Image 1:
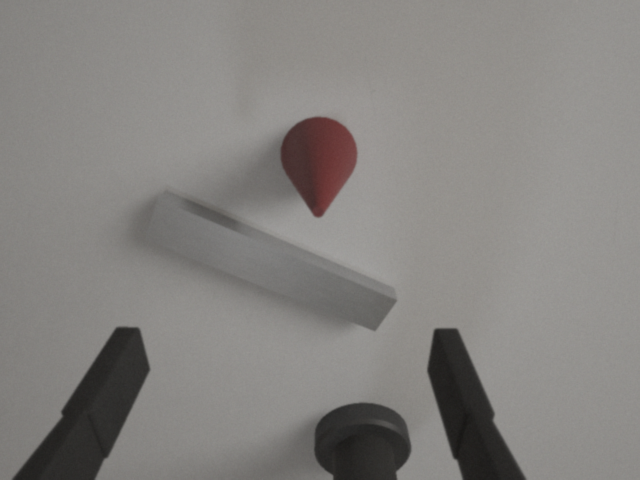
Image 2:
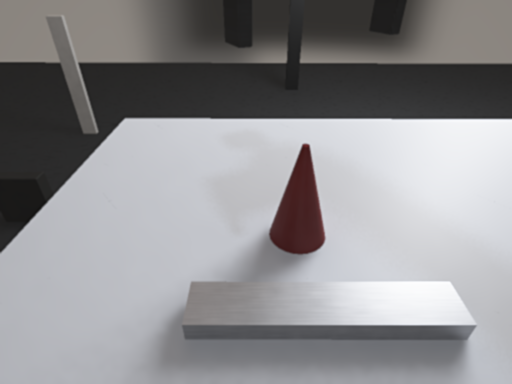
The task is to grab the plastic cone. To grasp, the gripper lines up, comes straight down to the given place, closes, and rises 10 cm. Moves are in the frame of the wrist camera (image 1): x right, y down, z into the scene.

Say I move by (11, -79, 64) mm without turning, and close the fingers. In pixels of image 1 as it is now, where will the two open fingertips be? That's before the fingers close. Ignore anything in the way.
(225, 146) and (416, 147)

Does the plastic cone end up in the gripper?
No

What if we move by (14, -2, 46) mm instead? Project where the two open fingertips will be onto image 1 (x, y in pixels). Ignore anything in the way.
(223, 316) and (434, 316)

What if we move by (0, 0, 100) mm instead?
(220, 302) and (382, 303)

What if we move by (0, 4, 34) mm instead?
(181, 336) and (407, 336)

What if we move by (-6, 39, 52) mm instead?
(180, 406) and (384, 407)

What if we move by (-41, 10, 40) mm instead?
(87, 347) and (306, 348)

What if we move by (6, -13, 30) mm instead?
(192, 296) and (424, 297)

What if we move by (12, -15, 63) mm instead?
(227, 281) and (419, 282)

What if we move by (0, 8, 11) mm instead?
(158, 364) and (421, 365)
